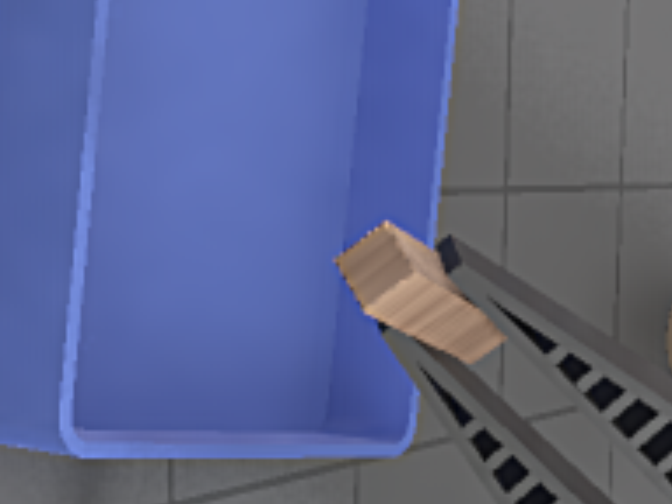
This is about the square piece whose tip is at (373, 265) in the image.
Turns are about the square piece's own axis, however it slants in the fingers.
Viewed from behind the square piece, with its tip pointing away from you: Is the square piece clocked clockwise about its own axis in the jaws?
no
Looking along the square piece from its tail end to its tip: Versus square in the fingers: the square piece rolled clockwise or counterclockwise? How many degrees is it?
counterclockwise, 6 degrees
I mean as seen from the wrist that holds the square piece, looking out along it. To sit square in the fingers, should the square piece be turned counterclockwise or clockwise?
clockwise
